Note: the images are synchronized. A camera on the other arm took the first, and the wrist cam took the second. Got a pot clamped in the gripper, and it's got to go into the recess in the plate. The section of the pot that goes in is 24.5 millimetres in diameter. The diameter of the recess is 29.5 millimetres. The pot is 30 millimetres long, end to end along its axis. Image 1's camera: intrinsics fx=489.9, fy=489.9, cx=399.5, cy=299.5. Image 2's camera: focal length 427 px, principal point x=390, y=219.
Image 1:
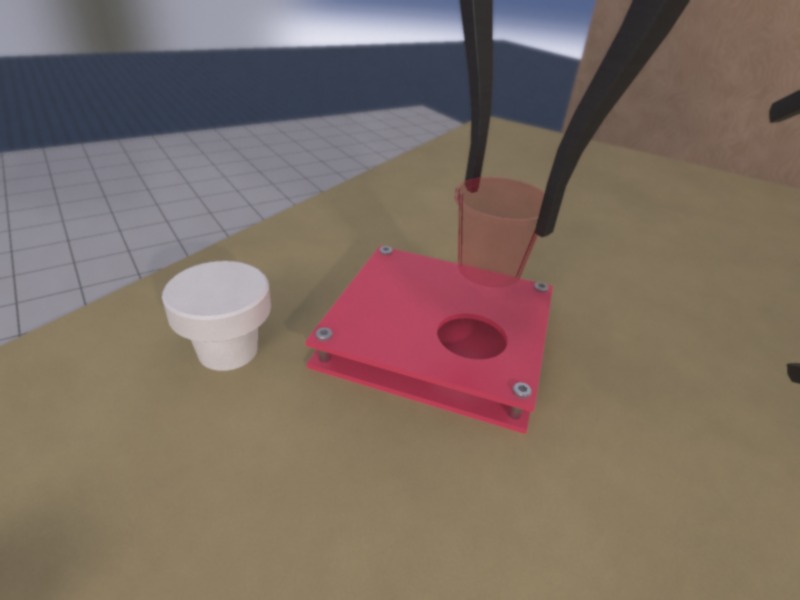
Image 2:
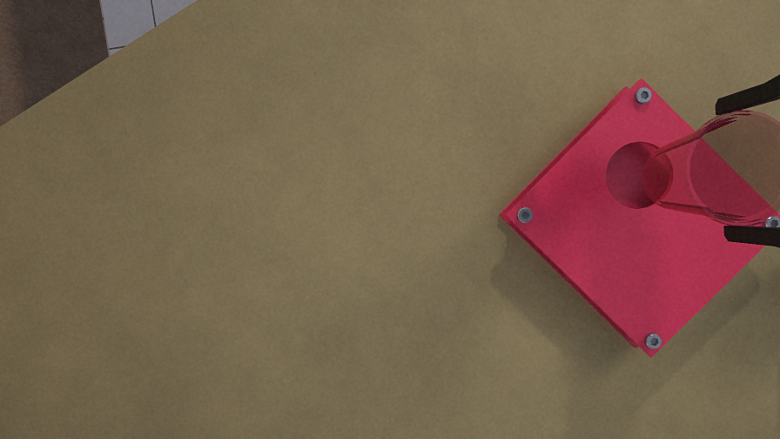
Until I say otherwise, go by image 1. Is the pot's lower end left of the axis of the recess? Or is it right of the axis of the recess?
Right

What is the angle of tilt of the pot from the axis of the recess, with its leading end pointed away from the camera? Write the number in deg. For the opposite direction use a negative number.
1

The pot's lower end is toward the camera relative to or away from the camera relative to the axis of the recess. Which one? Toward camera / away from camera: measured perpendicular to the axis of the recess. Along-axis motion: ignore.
Away

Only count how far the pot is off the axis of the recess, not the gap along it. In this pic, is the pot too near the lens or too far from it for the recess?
Too far
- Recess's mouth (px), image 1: x=472, y=335
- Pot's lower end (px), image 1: x=489, y=269
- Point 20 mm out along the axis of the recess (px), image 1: x=480, y=296
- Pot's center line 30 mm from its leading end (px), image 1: x=504, y=197
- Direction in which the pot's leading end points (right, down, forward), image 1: [-0.06, 0.79, 0.61]
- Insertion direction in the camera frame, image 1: [-0.07, 0.81, 0.59]
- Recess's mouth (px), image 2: x=639, y=175
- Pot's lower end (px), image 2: x=675, y=176
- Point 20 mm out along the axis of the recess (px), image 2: x=668, y=171
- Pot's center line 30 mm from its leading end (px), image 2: x=742, y=168
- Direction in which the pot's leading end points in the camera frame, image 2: [0.00, -0.01, 1.00]
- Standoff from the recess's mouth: 30.2 mm
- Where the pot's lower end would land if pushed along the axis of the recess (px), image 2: x=630, y=181
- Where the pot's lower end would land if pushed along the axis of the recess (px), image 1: x=476, y=329
